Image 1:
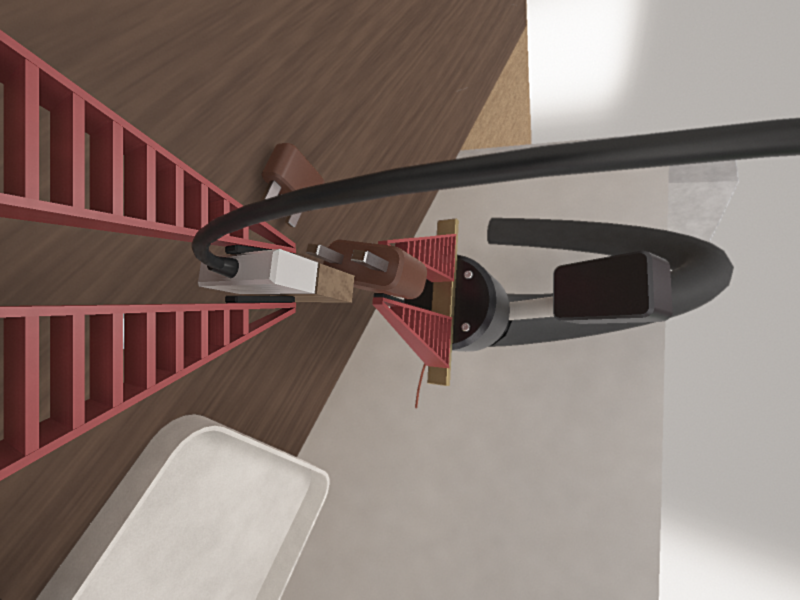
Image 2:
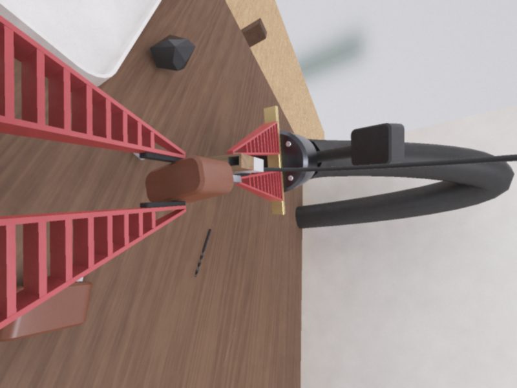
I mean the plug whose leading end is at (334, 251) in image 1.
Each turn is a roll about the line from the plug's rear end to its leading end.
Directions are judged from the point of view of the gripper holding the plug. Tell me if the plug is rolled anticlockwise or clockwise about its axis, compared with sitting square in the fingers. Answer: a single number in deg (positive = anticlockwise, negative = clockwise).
10
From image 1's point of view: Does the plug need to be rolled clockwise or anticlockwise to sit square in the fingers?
Anticlockwise
